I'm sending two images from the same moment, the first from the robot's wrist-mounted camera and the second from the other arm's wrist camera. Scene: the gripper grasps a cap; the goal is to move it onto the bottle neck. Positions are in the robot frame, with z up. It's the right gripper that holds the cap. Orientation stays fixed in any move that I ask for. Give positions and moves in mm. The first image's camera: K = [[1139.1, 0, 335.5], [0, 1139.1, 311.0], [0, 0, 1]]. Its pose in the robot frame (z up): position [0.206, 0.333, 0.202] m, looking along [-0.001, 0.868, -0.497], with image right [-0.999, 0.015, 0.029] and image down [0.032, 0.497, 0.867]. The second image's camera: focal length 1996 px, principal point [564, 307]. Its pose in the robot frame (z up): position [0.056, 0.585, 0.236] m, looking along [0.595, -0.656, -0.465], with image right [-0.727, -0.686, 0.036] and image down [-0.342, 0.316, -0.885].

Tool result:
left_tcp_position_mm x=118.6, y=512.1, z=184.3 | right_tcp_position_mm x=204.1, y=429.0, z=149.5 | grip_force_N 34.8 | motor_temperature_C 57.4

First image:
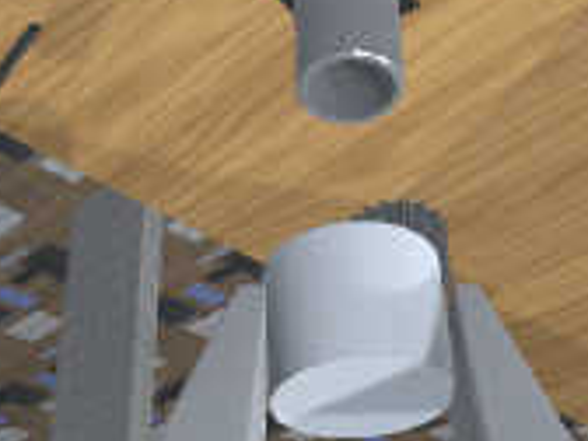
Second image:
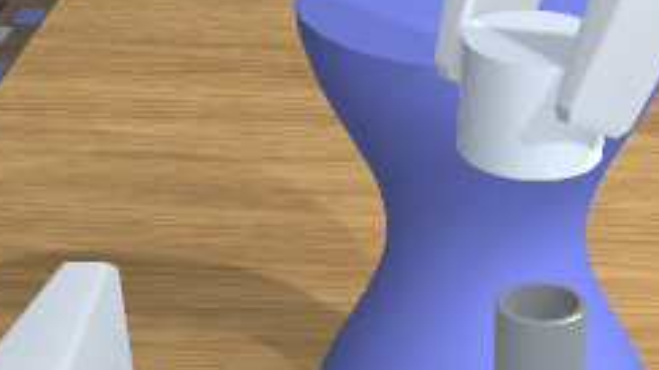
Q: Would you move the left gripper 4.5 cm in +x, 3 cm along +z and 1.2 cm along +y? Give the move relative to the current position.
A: x=45.0, y=12.0, z=30.0
